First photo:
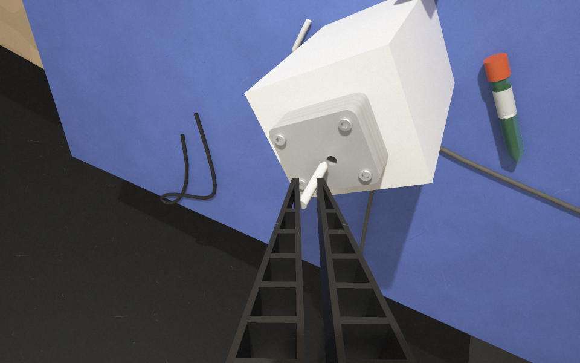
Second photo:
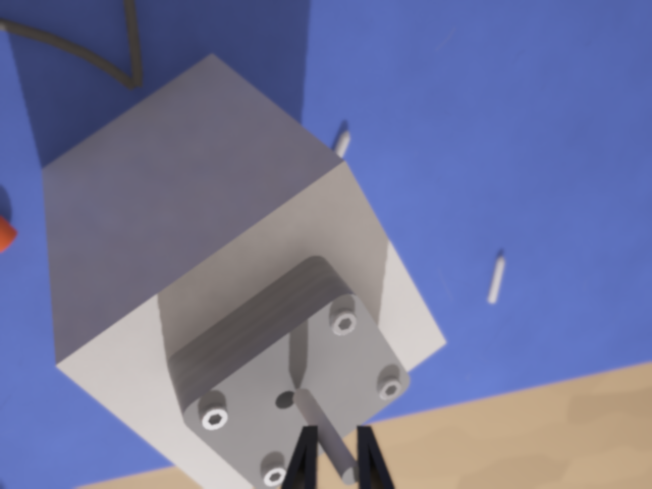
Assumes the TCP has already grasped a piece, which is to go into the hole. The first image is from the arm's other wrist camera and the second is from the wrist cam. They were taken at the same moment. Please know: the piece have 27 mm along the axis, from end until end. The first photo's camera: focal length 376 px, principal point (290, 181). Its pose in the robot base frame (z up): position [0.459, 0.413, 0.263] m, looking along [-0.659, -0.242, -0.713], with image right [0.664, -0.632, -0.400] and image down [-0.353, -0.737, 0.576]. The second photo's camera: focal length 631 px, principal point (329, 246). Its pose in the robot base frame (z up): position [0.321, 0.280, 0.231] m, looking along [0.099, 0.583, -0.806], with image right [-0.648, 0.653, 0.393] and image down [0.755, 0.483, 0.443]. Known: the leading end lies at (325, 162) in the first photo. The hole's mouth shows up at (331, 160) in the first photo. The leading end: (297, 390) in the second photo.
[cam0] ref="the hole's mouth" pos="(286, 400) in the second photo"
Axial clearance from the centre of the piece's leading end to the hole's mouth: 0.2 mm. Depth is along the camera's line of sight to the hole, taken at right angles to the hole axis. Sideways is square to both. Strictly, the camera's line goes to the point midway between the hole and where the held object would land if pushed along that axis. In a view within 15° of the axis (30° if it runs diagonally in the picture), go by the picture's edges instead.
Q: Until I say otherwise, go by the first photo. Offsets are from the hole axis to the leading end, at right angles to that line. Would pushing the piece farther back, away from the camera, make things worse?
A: Yes

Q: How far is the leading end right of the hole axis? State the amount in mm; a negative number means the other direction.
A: -1.9

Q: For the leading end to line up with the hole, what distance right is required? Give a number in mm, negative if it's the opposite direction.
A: +1.9
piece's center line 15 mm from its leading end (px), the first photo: (313, 184)
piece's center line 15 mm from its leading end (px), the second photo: (325, 433)
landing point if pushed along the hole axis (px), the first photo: (325, 162)
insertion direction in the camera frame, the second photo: [-0.39, -0.44, 0.81]
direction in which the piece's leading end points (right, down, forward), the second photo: [-0.40, -0.36, 0.84]
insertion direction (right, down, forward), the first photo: [0.40, -0.58, 0.71]

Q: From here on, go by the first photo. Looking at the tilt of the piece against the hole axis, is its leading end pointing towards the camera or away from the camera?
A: towards
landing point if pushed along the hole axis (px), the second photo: (297, 389)
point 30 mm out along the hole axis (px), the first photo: (306, 203)
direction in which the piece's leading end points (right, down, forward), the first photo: [0.41, -0.64, 0.65]
